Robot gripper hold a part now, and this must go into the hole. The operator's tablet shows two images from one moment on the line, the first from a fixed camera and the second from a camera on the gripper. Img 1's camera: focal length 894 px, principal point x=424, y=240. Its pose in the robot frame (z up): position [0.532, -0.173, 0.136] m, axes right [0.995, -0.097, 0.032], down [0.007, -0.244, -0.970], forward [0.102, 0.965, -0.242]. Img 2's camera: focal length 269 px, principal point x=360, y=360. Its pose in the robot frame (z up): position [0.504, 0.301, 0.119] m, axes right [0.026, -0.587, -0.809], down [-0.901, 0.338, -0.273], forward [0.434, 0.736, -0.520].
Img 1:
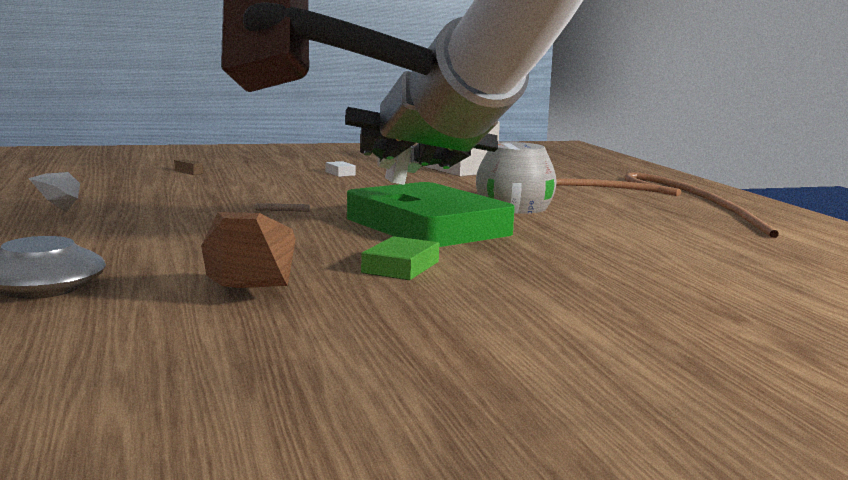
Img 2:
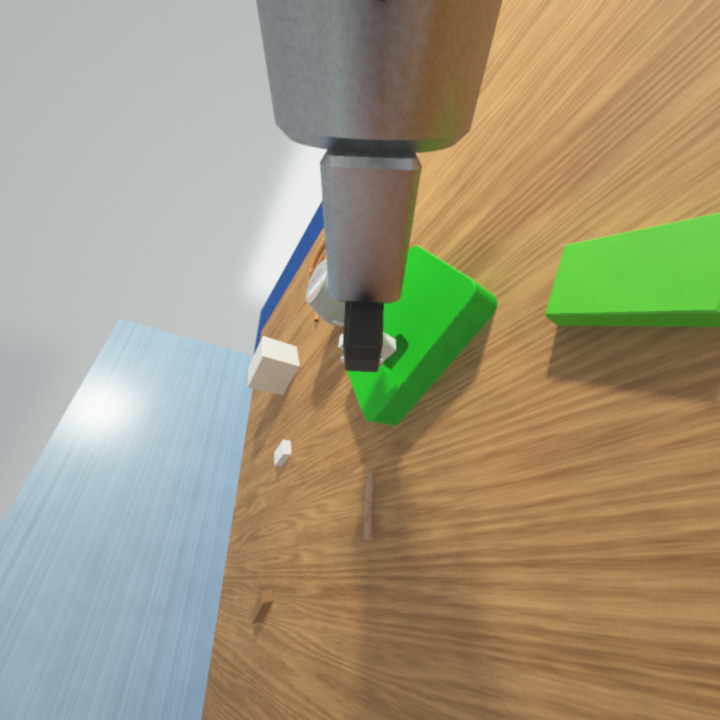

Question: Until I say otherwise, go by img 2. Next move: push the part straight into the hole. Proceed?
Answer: No. Tilt the part's back end 8 deg down in the image and 7 deg towards the camera, pivoting on its leading end. Twist it 18 deg counterclockwise, as seen from its back end. Move the part 9 mm away from the camera. Then push it straight in.
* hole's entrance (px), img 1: x=403, y=197
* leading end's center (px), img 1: x=394, y=181
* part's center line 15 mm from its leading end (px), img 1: x=399, y=158
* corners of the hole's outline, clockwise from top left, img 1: x=383, y=195, x=402, y=193, x=423, y=199, x=404, y=201
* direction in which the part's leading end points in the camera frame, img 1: [-0.21, 0.96, 0.19]
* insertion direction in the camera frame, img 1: [-0.03, 0.97, 0.24]
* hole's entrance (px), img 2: x=393, y=353
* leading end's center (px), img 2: x=385, y=353
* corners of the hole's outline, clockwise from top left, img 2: x=399, y=331, x=410, y=345, x=386, y=376, x=378, y=360
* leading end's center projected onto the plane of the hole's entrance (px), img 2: x=401, y=359
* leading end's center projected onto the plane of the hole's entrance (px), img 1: x=394, y=199
